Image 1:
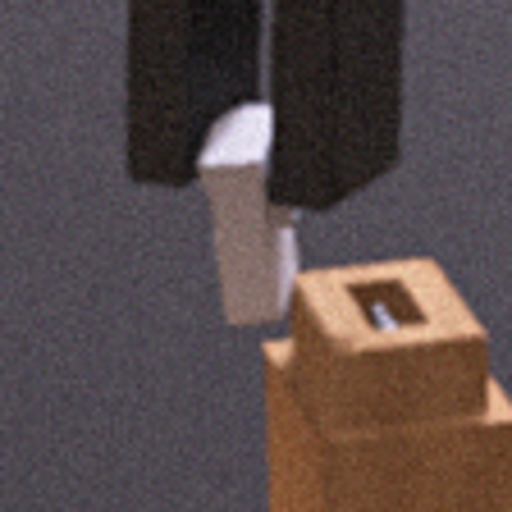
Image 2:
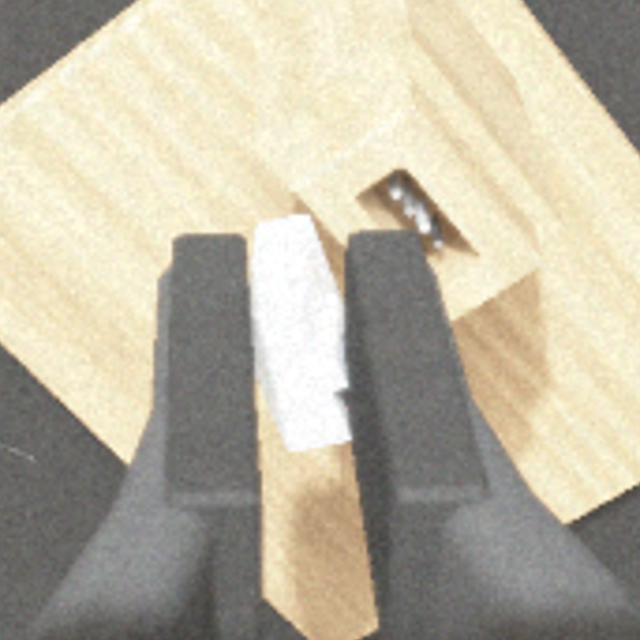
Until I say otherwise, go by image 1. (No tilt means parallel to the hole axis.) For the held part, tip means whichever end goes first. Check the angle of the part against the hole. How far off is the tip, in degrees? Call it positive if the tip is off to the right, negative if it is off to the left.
+4.9°
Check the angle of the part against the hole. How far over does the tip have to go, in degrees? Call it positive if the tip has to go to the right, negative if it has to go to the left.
-4.9°
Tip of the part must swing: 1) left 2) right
1
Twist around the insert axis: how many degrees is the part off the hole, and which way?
19.4°, clockwise
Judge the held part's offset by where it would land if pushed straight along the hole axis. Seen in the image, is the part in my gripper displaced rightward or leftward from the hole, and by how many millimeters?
Leftward, 10.1 mm
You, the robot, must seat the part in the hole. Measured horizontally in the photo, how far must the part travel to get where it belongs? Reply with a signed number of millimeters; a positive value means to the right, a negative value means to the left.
+10.1 mm
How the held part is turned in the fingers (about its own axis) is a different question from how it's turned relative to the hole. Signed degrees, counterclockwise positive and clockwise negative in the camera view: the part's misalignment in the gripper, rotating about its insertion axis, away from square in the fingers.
19.0°
